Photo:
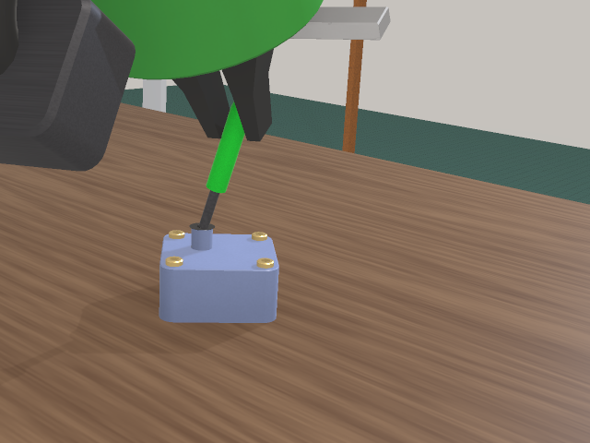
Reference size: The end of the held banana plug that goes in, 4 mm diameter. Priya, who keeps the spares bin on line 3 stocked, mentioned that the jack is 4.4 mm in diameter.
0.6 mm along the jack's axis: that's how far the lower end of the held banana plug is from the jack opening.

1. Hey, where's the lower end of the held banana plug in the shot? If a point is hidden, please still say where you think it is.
[203, 227]
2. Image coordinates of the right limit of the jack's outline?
[207, 226]
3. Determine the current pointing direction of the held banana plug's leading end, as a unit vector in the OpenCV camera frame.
[-0.32, 0.87, 0.38]
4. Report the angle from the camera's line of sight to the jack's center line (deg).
73°
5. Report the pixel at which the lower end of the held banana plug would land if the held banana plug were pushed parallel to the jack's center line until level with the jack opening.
[203, 229]
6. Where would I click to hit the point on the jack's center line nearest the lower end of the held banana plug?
[202, 225]
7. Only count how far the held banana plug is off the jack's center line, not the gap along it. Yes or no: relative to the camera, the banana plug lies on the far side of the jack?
No
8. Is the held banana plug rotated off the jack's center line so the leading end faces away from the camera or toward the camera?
Away
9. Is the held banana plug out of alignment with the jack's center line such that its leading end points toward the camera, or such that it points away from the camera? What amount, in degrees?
Away, 8°
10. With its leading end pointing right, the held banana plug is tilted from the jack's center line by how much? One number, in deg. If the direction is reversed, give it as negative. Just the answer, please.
-15
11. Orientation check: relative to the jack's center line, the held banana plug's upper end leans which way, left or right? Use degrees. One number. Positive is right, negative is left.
15
